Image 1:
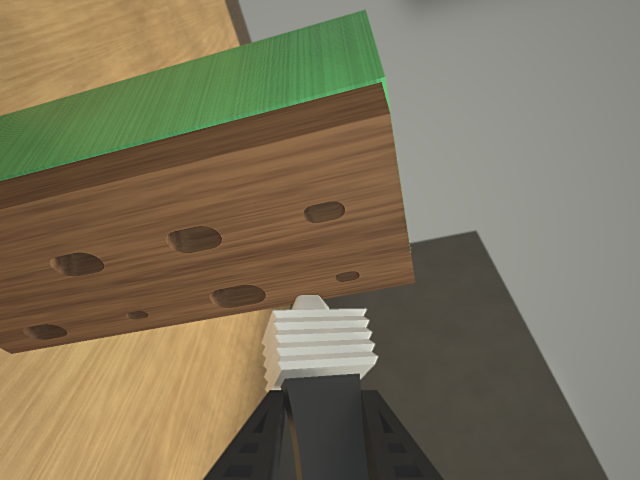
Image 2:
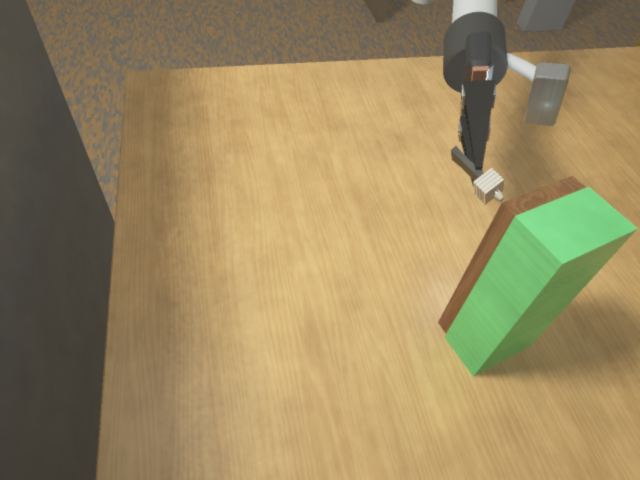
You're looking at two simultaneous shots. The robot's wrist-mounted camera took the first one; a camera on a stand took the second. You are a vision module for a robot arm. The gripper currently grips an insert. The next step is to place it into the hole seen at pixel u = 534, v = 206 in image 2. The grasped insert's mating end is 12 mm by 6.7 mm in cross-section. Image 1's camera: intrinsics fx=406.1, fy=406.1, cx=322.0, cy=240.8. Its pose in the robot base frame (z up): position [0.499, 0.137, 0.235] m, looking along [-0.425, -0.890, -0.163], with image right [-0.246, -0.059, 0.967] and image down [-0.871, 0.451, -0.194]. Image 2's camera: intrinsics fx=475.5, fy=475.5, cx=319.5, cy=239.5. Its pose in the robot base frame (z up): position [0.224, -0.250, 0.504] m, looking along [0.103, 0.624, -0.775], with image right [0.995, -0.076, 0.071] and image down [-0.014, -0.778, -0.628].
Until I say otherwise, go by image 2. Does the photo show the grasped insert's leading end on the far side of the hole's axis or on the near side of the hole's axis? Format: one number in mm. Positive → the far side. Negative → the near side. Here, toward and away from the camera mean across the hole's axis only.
-2.4
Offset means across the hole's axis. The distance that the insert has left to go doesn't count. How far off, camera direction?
2.4 mm too close to the camera.
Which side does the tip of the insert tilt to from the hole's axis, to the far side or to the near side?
Far side
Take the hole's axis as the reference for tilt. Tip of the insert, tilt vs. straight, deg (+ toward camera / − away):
-8°
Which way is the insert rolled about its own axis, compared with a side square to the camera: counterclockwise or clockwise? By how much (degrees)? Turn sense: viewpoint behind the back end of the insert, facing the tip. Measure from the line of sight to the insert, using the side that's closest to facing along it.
Can't tell exactly from this view: probably between 1° counterclockwise and 35° counterclockwise. I'd look again from closer, or from another side.
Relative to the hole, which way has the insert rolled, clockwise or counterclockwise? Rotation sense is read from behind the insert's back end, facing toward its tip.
Clockwise
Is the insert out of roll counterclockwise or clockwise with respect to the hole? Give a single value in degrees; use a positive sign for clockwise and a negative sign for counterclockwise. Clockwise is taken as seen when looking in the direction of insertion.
+29
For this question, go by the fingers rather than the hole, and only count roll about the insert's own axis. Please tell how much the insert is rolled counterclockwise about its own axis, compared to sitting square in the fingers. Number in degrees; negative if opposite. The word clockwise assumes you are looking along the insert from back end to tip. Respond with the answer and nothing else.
-15
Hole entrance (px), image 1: (324, 212)
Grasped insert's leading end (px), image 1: (308, 298)
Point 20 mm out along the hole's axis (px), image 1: (327, 261)
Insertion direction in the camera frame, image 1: [-0.04, -0.76, 0.65]
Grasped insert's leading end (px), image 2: (501, 199)
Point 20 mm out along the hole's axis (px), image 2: (518, 191)
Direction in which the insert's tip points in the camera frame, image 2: [0.54, 0.73, -0.42]
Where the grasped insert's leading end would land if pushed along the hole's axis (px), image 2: (519, 217)
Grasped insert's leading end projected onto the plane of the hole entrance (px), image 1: (306, 241)
